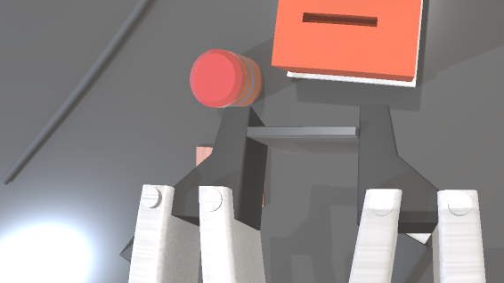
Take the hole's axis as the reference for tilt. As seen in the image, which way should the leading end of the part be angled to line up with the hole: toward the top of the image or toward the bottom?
top
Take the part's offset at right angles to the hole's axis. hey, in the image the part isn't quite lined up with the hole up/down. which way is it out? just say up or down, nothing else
down
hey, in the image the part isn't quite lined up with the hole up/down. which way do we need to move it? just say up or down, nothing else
up
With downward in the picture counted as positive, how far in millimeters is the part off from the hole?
+42 mm
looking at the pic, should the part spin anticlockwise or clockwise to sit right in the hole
clockwise
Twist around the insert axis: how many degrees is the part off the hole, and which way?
5°, counterclockwise
